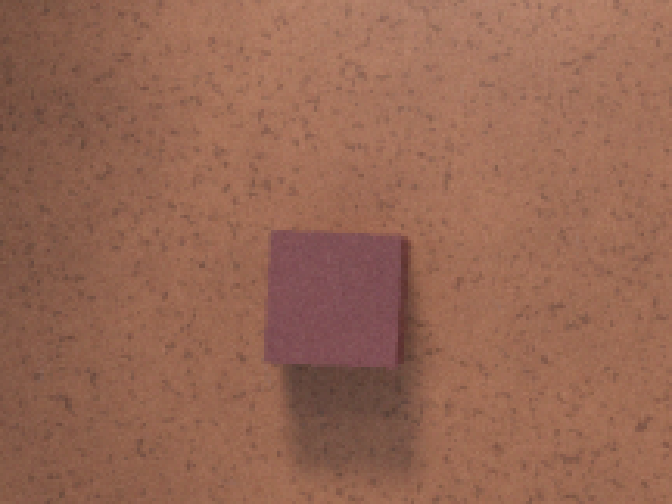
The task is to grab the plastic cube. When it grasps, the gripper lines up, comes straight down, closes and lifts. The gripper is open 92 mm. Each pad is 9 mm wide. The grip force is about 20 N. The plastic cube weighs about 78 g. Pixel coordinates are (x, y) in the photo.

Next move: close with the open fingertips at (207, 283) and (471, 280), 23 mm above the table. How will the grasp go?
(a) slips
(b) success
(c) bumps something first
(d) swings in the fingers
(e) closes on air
b
